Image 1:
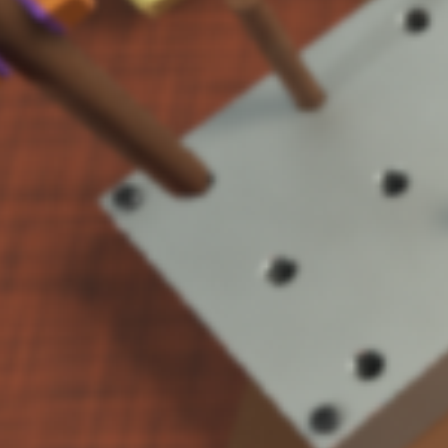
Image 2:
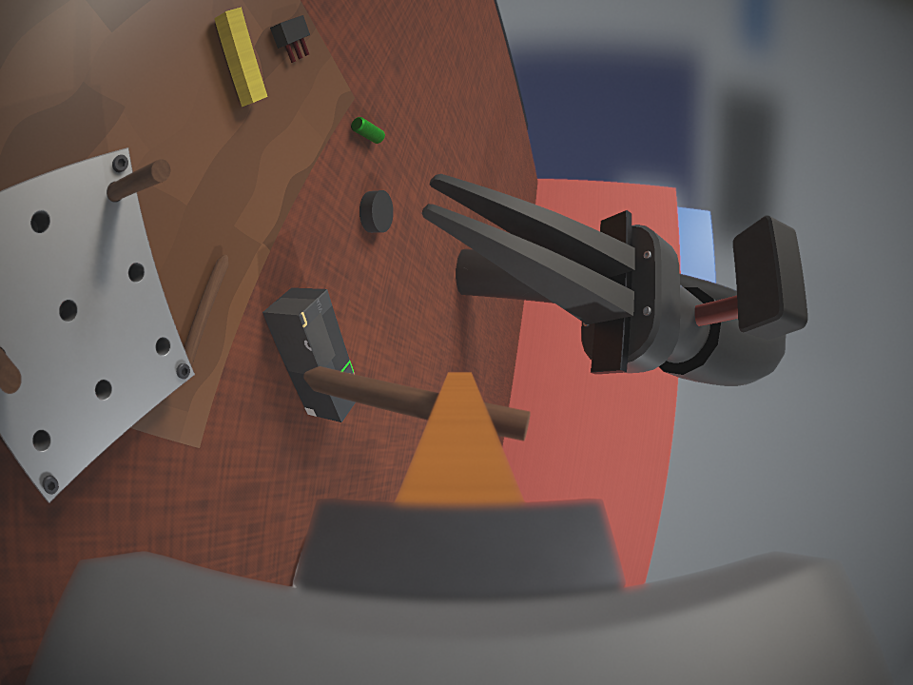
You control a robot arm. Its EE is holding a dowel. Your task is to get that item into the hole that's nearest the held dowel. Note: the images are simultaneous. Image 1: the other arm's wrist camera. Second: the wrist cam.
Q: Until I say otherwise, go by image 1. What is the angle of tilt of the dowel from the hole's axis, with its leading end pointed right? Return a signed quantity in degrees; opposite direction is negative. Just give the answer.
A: 3

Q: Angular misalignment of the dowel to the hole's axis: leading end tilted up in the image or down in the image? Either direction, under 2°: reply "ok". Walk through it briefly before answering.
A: Leading end at (200, 190)
30 mm back along its center line: (81, 89)
If it were straight, that would be at (95, 78)
The difference has a component of 11.2 px down in the image
At about 6.69 px/mm, that's 11.2 / 6.69 = 1.7 mm
Its tail end leans asin(1.7 / 30) = 3° that way, so its leading end points up in the image
Final answer: Up

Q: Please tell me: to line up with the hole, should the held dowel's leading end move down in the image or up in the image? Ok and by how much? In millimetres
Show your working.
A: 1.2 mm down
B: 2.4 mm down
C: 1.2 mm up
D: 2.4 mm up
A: Leading end at (200, 190), hole at (367, 365)
Gap along the axis ≈ 81.3 mm
Pushed straight in, it lands at (368, 370)
Its miss has a component of 5.2 px down in the image
Scale that way ≈ 4.26 px/mm
Offset = 5.2 / 4.26 = 1.2 mm
Final answer: C
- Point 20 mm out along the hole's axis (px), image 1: (336, 331)
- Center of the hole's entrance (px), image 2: (163, 346)
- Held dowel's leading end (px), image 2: (306, 375)
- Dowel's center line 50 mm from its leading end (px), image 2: (475, 415)
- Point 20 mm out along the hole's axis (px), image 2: (187, 352)
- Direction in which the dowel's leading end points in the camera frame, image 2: [-0.95, -0.16, 0.27]
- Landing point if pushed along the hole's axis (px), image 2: (165, 346)

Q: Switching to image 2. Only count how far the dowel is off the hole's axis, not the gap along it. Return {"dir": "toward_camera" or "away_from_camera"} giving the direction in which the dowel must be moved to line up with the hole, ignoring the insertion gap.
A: {"dir": "toward_camera"}

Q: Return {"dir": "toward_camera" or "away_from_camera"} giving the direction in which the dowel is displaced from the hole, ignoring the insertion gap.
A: {"dir": "away_from_camera"}

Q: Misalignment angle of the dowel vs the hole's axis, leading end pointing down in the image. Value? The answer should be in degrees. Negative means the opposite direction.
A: -3
